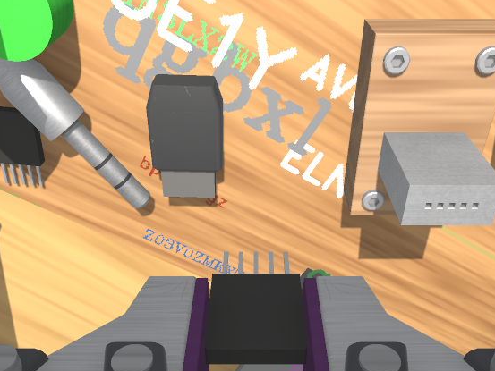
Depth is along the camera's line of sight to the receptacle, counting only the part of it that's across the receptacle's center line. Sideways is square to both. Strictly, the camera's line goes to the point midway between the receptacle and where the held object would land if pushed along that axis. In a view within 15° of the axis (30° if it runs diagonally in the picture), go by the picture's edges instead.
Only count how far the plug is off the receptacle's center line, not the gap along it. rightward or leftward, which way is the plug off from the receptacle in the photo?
leftward
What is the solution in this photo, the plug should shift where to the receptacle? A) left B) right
B
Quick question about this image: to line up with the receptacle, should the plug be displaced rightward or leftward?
It should be displaced rightward.
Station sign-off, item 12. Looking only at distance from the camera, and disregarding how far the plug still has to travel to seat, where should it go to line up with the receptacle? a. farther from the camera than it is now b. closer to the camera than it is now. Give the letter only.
a
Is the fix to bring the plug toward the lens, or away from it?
Away from the lens, 21 mm.
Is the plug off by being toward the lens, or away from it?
Toward the lens, 21 mm.
